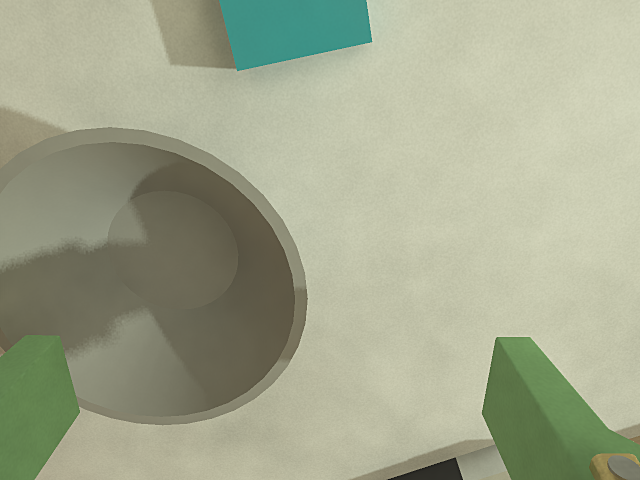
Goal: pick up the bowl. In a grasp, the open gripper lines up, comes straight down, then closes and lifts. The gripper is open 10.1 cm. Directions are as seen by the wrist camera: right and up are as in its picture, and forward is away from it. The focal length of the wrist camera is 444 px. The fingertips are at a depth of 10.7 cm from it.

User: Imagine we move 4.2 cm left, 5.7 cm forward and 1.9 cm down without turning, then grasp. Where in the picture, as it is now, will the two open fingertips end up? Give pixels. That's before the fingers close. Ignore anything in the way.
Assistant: [44, 381] and [317, 382]

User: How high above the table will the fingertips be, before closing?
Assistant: 1.0 cm

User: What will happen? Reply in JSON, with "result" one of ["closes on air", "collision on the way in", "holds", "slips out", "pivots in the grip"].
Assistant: {"result": "slips out"}

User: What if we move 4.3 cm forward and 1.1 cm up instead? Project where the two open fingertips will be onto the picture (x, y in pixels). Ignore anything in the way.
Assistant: [141, 305] and [440, 306]

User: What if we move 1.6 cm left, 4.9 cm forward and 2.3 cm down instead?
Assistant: [103, 400] and [390, 401]
